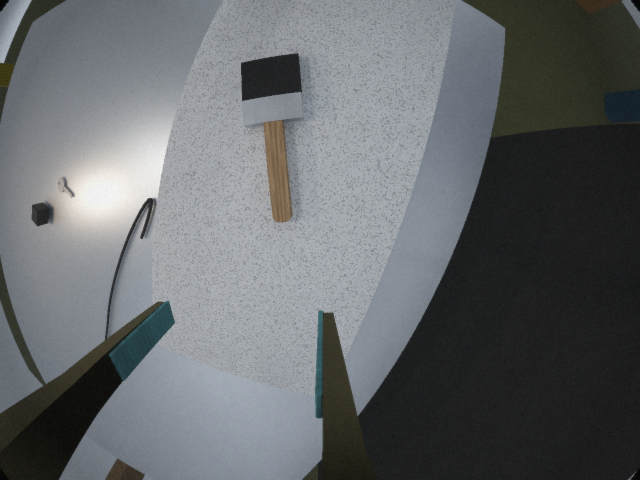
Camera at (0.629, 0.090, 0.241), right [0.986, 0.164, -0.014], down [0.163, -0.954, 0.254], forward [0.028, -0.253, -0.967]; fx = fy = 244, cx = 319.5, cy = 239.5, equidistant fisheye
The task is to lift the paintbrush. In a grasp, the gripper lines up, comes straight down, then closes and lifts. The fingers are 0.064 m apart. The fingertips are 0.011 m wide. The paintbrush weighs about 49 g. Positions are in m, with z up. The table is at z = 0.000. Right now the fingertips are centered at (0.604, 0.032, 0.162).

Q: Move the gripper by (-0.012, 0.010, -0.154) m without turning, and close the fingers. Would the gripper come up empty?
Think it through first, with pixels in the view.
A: Open fingertips: (247, 221) and (311, 220)
Their height above the table: 0.008 m
Way in: clear.
The fingers overlap it by 0.004 m from their tips.
Width at the pads: 0.017 m
Once gripped, the pads press on it about 5° from head-on.
Weight: about 49 g
Center of mass: (273, 116), 0.101 m horizontally from the middle of where it's gripped
The pads can hold that.
Answer: No.
